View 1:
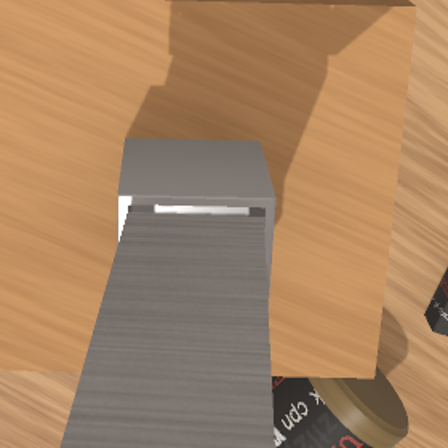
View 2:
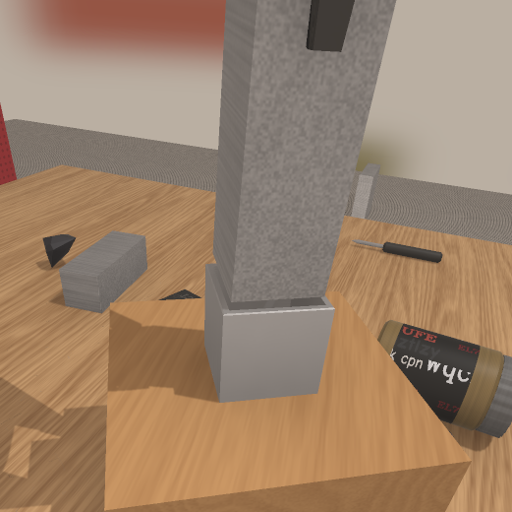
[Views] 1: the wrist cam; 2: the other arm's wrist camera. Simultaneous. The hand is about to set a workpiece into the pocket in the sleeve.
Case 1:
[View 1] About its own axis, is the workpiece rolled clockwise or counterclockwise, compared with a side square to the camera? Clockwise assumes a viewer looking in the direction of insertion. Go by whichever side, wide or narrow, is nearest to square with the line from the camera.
Counterclockwise

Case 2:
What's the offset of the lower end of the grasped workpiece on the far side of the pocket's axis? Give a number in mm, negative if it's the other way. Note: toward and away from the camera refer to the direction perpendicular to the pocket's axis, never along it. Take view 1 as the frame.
0

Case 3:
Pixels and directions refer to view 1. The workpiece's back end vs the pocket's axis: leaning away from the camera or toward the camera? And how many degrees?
0 deg

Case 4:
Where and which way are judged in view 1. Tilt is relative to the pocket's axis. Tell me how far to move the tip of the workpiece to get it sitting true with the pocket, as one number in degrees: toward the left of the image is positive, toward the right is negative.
5°

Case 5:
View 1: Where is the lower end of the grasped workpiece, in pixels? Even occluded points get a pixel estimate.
(194, 273)

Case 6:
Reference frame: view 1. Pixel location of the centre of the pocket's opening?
(194, 267)

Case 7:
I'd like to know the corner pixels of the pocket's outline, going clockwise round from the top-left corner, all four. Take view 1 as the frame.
(127, 204), (265, 207), (257, 327), (125, 324)

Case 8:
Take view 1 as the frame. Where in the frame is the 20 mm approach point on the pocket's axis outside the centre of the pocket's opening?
(196, 315)

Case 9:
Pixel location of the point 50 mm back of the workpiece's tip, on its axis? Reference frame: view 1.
(178, 422)

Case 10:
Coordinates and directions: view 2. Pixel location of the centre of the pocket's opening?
(266, 284)

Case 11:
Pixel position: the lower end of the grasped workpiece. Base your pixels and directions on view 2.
(265, 274)

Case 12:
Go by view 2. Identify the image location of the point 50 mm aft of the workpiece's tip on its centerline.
(288, 111)

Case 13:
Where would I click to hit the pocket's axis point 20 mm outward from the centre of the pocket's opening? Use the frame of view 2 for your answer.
(271, 227)

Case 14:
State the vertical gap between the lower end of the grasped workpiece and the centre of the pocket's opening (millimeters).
4 mm

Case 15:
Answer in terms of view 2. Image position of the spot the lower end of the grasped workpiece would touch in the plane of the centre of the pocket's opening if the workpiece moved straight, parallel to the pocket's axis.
(264, 284)

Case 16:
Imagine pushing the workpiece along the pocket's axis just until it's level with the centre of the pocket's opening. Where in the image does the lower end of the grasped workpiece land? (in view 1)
(194, 265)
